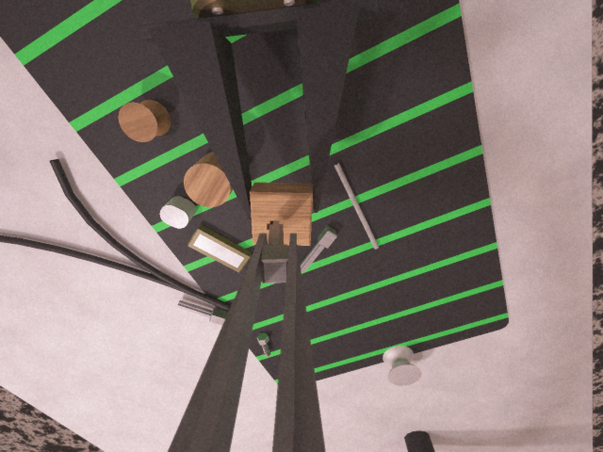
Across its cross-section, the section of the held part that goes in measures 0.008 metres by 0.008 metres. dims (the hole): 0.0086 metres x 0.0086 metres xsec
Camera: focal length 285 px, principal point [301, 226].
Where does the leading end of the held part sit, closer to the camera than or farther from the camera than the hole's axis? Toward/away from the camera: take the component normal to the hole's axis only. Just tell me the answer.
closer
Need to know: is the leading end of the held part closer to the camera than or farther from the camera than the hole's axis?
closer
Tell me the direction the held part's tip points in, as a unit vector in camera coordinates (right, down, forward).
[-0.07, -0.34, 0.94]
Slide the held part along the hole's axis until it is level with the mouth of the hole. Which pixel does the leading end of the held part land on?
[277, 222]
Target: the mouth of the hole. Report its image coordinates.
[273, 226]
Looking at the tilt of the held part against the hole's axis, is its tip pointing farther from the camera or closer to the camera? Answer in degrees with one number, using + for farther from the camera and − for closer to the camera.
8.0
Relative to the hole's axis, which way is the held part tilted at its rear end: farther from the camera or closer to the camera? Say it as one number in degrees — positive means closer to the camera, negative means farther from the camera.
8.0
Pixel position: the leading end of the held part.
[276, 227]
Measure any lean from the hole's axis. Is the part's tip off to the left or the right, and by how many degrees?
The left, 2.7°
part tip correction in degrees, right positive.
2.7
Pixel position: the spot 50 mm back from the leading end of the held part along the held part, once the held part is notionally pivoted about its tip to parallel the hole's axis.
[267, 278]
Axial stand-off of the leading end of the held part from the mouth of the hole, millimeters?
6.8 mm
